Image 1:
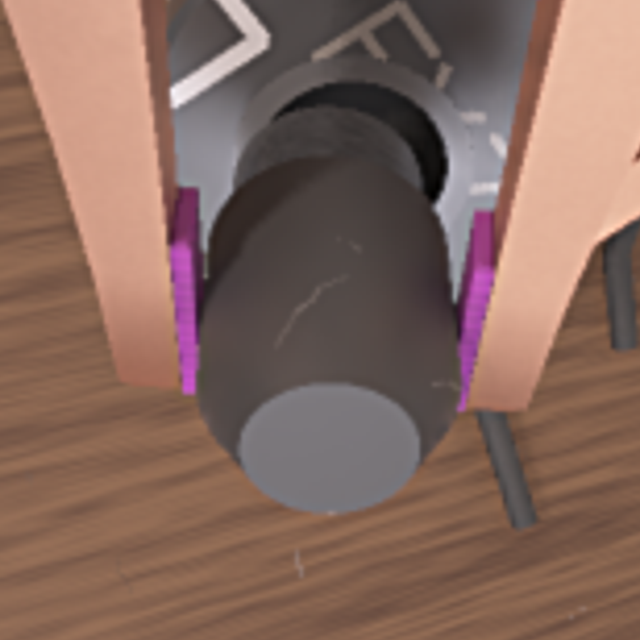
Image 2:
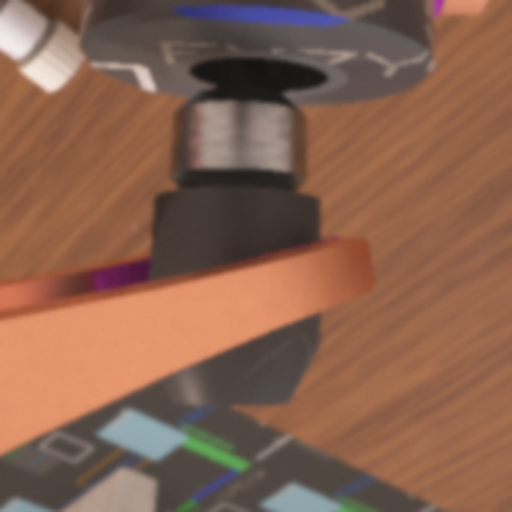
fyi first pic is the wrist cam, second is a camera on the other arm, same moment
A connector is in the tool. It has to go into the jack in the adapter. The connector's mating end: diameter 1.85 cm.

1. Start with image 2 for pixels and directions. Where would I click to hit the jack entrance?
(258, 75)
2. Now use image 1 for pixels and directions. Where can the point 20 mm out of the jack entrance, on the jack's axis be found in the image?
(347, 288)
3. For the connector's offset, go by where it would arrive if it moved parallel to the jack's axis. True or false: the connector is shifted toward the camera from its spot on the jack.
True
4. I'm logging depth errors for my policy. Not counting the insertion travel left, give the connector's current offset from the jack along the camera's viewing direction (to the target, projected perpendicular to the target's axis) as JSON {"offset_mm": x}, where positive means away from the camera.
{"offset_mm": -0.8}
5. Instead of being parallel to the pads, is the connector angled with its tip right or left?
Left
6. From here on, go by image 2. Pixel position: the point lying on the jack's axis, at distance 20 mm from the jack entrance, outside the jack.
(250, 222)
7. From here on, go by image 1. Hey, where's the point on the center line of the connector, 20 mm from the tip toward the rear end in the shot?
(328, 300)
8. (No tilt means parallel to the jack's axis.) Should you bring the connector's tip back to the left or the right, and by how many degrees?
The right, 3°
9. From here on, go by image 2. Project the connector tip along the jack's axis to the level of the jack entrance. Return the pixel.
(242, 77)
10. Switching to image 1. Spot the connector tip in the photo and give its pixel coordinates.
(327, 174)
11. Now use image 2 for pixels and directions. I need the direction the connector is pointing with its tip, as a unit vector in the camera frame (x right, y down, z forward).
[0.01, -0.96, 0.28]
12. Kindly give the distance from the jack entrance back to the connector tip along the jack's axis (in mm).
3.1
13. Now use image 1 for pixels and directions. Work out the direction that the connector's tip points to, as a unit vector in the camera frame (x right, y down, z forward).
[-0.04, -0.73, 0.69]
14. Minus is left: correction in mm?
2.6 mm
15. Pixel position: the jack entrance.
(353, 166)
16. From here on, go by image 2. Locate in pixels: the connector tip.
(241, 98)
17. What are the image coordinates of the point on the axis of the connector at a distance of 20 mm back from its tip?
(236, 246)
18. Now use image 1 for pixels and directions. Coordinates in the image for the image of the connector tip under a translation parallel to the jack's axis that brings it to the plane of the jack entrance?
(328, 157)
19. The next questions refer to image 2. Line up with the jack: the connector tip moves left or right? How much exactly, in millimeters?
2.2 mm right
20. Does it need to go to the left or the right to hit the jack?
right
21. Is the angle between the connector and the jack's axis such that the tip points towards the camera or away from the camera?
Away
